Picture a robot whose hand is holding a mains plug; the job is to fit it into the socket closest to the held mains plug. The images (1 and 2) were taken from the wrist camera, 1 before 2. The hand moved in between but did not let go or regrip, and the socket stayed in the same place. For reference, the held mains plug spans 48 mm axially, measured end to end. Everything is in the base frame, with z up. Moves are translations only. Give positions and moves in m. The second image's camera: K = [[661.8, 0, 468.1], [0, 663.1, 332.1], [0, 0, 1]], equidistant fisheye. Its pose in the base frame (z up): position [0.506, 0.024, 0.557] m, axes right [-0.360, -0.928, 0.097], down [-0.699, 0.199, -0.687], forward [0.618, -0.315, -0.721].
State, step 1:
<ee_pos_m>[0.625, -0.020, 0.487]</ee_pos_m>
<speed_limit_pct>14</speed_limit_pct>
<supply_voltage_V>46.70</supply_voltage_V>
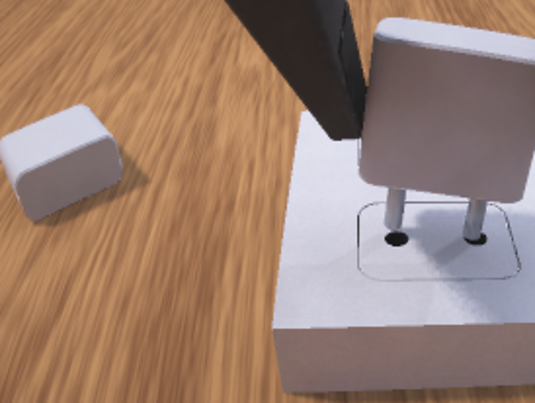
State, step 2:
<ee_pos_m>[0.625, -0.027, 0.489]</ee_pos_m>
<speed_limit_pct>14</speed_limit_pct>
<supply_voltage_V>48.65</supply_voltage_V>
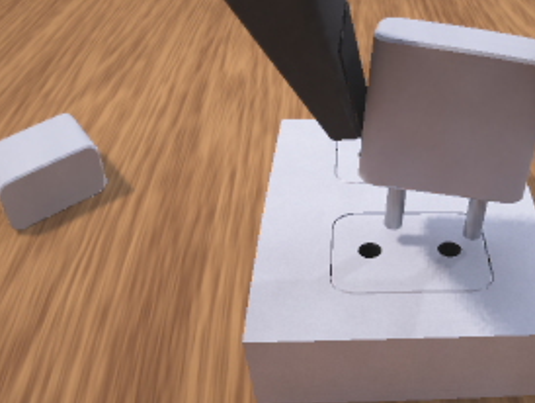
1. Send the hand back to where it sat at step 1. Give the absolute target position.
[0.625, -0.020, 0.487]
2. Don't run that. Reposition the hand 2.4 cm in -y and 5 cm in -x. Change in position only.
[-0.050, -0.024, 0.000]
